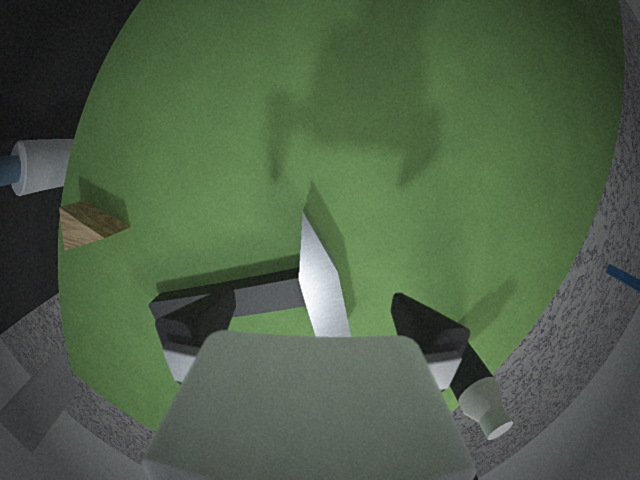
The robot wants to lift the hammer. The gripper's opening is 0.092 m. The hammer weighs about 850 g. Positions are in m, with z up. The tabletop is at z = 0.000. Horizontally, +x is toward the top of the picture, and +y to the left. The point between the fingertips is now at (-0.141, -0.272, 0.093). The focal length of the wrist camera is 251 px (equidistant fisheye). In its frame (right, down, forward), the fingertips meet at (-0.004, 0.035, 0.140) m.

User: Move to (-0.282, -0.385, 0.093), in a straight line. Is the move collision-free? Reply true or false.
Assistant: false
